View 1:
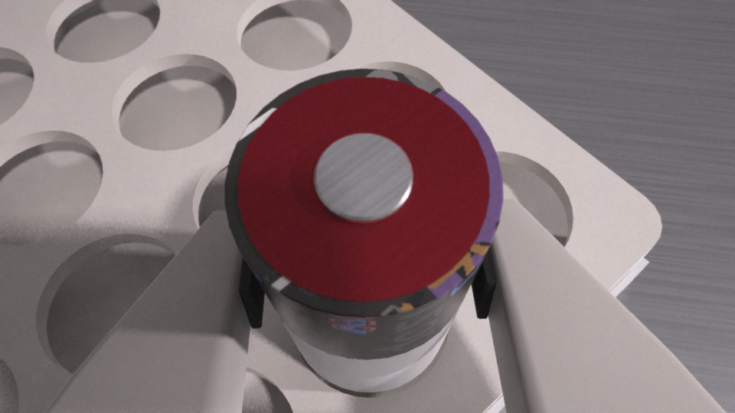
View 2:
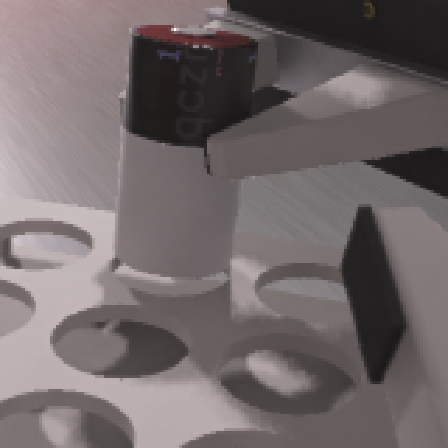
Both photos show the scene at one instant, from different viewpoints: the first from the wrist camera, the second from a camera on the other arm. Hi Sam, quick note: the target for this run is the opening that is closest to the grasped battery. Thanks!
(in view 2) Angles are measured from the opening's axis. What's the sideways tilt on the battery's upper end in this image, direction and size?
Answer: Right, 3.5°
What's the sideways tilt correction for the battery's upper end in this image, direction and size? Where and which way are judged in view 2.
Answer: Left, 3.5°
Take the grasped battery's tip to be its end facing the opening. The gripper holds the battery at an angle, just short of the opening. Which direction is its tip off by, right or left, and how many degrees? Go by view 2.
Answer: Left, 3.5 degrees
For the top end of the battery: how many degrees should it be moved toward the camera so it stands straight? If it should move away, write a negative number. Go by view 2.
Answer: +3.4°
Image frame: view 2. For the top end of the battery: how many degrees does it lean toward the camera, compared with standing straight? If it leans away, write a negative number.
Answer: -3.4°
